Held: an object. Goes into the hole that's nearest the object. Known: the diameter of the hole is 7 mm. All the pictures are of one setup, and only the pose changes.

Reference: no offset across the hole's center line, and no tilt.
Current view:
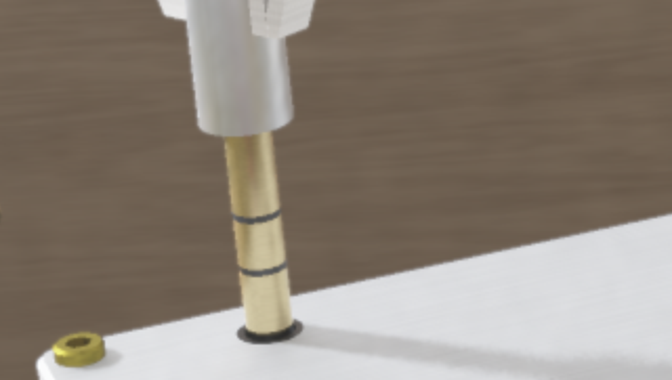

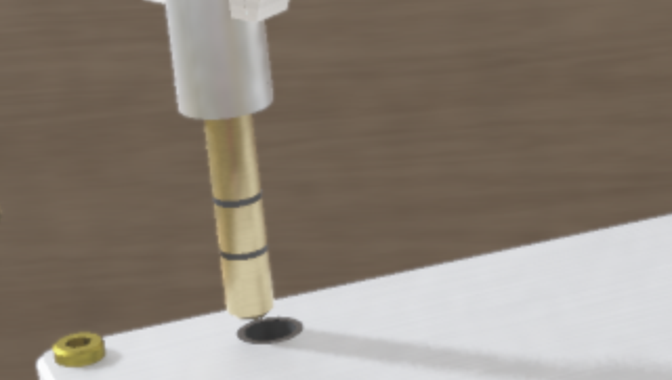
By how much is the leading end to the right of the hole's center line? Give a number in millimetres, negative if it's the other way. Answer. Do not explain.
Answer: -2.2
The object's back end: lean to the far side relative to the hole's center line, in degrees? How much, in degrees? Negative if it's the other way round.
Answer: 0.3

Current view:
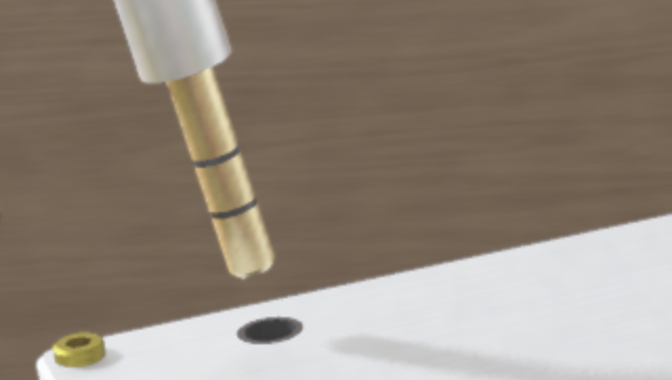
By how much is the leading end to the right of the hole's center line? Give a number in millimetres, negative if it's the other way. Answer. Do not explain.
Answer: -1.2
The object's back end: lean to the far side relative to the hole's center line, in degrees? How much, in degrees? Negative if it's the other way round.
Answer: 3.0

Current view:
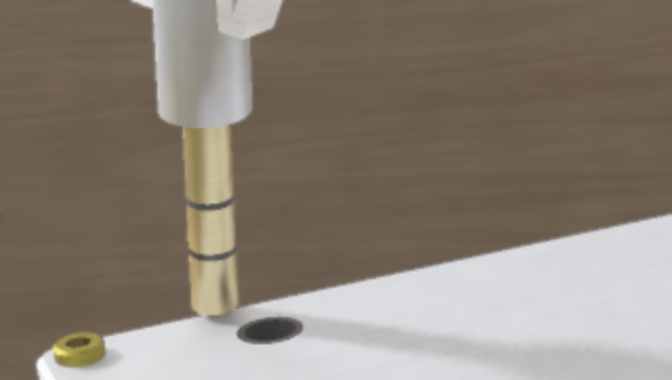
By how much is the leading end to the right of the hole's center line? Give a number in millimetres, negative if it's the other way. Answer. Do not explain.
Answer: -7.0
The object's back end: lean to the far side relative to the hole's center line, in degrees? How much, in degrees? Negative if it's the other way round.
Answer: -4.6

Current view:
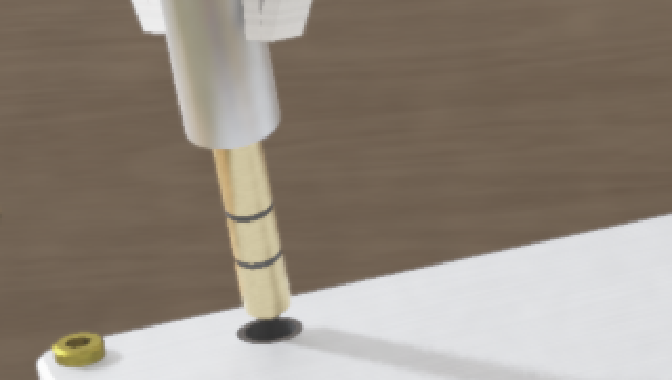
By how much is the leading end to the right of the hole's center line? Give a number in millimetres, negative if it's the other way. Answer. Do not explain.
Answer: 0.2
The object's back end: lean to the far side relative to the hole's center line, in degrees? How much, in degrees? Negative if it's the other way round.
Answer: -12.4

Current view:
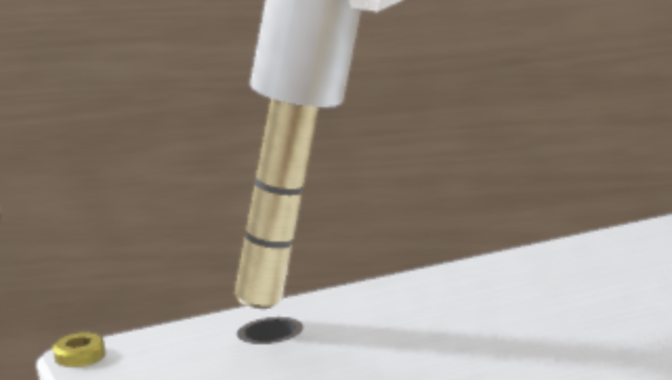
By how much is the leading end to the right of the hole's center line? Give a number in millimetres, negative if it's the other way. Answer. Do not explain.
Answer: -1.4
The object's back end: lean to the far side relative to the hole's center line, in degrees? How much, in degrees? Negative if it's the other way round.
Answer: 2.3

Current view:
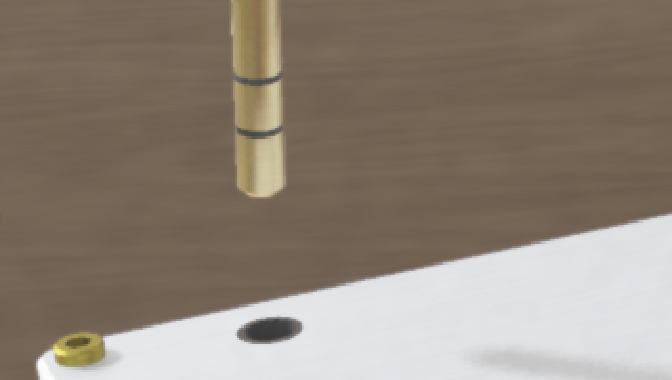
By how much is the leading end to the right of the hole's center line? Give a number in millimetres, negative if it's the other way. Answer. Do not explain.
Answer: 1.0
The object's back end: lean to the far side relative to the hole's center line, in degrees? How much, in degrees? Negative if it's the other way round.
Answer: -4.9

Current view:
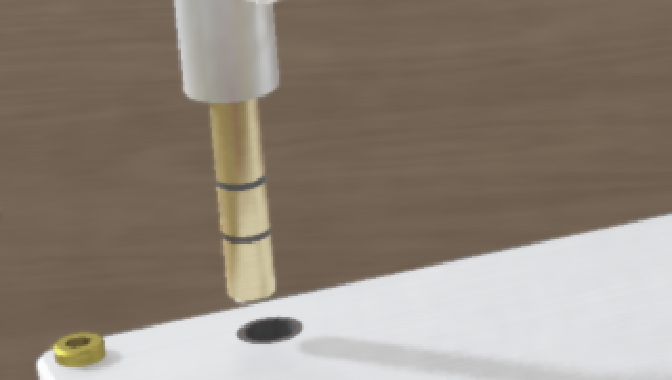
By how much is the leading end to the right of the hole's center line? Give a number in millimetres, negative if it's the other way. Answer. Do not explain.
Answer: -1.9
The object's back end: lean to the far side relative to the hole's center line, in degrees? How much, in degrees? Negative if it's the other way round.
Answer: -1.1
